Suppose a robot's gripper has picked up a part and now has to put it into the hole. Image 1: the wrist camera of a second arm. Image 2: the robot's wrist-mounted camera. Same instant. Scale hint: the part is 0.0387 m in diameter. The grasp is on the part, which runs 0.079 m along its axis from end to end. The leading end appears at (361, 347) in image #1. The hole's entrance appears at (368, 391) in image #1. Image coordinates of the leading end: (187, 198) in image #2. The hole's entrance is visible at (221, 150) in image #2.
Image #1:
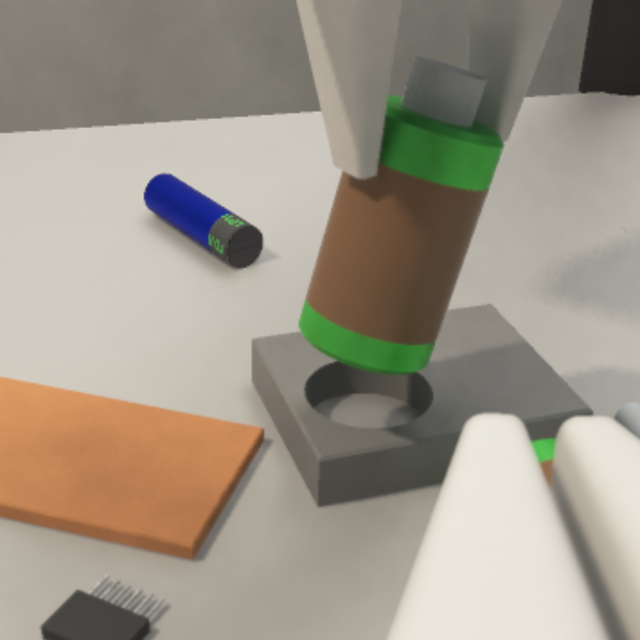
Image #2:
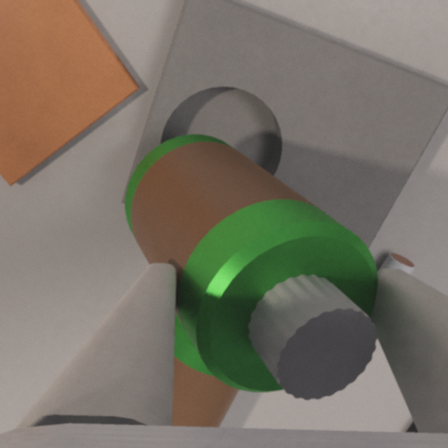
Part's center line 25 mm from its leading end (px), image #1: (387, 265)
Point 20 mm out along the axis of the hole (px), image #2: (224, 168)
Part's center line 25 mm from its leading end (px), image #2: (217, 231)
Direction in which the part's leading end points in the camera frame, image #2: [-0.28, -0.46, 0.84]
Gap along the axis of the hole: 23.2 mm
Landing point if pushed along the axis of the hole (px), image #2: (187, 174)
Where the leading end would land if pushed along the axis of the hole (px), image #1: (358, 414)
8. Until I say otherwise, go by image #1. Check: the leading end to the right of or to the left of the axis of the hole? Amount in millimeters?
Left, 2.8 mm
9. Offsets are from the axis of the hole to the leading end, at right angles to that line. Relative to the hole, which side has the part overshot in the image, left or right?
Left
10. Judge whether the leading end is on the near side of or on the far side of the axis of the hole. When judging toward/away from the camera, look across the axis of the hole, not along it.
Near side
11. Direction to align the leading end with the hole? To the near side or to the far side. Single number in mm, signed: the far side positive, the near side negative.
13.3
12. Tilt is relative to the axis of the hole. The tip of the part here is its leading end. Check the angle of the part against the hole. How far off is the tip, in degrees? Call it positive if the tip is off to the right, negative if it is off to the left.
-14°
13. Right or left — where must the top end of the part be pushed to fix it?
It must be pushed to the left.
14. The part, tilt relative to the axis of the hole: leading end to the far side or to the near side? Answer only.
Near side
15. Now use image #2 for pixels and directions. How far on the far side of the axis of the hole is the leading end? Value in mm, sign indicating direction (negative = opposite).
6.6
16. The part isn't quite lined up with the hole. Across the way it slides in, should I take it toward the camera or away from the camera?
toward
